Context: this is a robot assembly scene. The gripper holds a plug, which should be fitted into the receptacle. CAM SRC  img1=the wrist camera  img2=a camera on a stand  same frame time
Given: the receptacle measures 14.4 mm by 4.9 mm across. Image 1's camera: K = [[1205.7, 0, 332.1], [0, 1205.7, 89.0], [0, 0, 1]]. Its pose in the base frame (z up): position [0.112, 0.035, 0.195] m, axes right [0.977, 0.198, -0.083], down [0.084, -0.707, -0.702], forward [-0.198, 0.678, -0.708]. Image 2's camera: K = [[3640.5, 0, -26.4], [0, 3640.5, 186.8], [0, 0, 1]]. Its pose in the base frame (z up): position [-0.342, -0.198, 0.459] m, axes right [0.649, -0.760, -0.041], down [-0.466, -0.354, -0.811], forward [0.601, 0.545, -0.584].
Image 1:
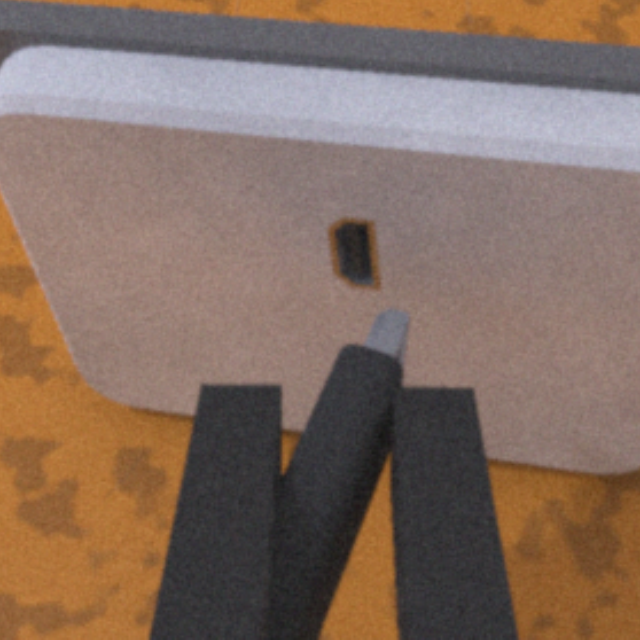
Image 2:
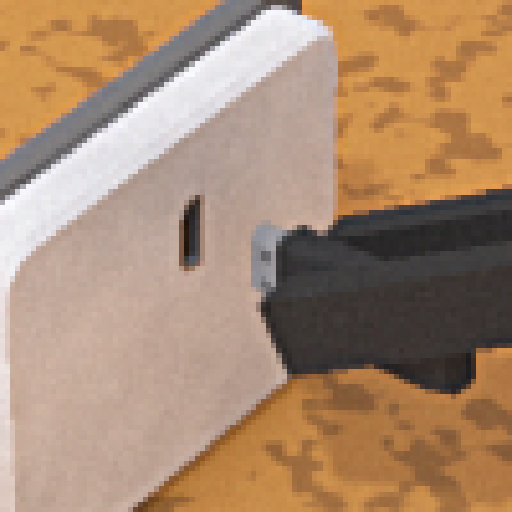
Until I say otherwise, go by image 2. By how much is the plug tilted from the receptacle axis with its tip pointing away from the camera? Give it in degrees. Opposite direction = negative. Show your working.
If it were straight, the plug would be seen about 61° from end-on
It's seen about 50° from end-on
Its tail end leans 61 - 50 = 11° nearer to the camera, so its tip points further from the camera
So: +11

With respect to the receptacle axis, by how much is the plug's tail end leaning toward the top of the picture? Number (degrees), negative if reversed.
0

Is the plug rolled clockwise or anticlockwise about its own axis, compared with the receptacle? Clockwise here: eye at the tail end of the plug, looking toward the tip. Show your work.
Across its tip, its midline runs from x=256, y=225 to x=259, y=292
Matched to the receptacle, that would run from x=254, y=227 to x=262, y=291
So it's rolled about 5° clockwise
So: Clockwise

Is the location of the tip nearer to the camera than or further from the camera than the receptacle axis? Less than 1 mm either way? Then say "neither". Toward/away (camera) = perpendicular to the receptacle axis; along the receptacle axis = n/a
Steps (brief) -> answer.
Image 2: tip at x=258, y=259, receptacle at x=191, y=235
Image 1: tip at x=391, y=341, receptacle at x=354, y=253
Let g be the gap along the axis, d the offset away from image 2's camera, and s the offset downward in image 2
s ≈ -1.1 mm
In image 2 it looks 13.1 mm out along the axis: 0.87 g + 0.49 d = 13.1
In image 1 it looks 7.6 mm across the axis (right is positive): 0.85 d - 0.52 s = 7.6
Solving: g = 10.4 mm, d = 8.3 mm
So: Further

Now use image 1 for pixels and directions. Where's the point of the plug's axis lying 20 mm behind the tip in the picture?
x=341, y=459

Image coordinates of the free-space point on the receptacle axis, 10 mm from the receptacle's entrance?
x=340, y=312

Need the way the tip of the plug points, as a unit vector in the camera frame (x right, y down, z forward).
[0.34, -0.59, 0.73]

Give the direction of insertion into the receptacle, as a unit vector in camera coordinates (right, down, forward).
[0.20, -0.71, 0.68]

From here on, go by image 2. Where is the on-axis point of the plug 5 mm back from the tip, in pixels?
x=277, y=267

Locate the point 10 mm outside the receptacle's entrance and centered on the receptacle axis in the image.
x=234, y=254

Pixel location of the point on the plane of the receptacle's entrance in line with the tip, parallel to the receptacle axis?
x=213, y=239

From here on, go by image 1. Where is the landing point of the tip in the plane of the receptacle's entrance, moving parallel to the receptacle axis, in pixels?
x=402, y=280

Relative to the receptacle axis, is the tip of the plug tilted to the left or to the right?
Right

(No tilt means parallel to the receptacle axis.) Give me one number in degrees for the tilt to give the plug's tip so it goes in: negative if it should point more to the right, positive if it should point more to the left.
+9°

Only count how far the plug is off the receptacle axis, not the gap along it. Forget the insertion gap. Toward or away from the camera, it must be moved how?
Toward the camera

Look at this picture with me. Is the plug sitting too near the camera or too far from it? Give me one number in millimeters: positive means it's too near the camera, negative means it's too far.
-3.6 mm
